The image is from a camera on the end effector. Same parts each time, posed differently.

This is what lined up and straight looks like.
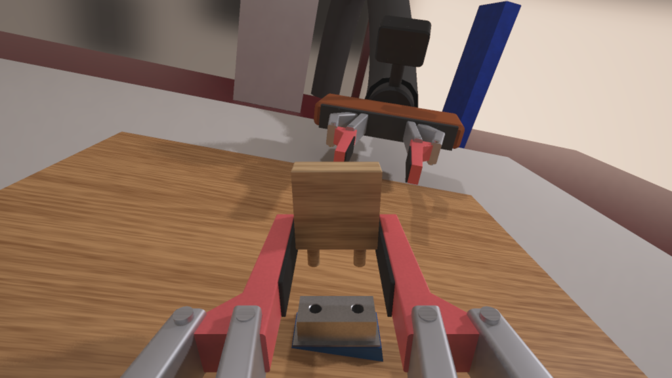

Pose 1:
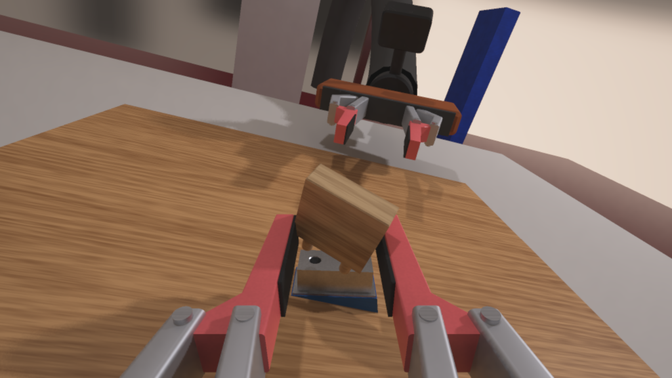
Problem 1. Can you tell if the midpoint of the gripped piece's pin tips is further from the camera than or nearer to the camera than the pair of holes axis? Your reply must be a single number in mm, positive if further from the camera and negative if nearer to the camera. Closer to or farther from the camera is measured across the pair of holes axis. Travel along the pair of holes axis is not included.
-9.2
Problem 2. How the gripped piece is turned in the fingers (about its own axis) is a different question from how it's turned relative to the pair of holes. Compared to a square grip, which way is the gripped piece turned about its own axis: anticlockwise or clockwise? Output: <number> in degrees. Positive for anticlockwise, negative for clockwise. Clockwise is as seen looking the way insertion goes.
-28
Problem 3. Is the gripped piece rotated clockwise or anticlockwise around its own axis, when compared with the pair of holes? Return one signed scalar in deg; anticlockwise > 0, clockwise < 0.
-25
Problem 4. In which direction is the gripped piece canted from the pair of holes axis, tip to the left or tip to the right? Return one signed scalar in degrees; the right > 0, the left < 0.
-12
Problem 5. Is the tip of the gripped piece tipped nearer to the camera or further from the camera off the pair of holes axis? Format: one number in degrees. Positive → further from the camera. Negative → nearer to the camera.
+23
